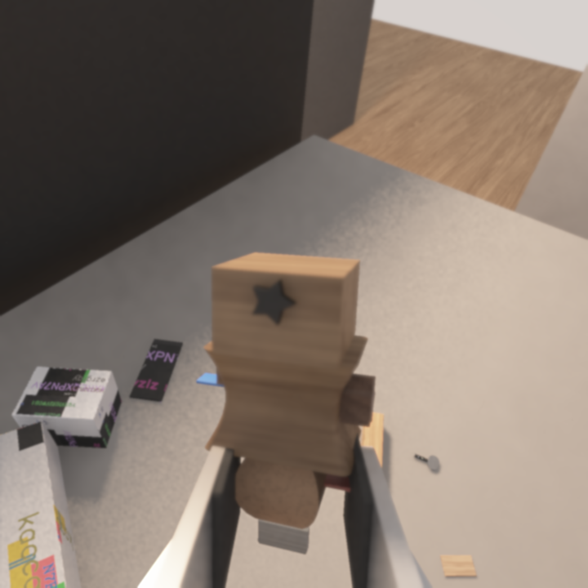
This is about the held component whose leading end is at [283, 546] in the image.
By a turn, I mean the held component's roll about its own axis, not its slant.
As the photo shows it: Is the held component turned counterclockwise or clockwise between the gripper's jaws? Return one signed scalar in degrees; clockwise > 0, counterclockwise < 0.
14

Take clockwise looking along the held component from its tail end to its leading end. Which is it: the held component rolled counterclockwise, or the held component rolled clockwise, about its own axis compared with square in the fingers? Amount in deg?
14° clockwise

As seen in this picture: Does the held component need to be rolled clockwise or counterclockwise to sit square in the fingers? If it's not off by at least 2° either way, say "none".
counterclockwise
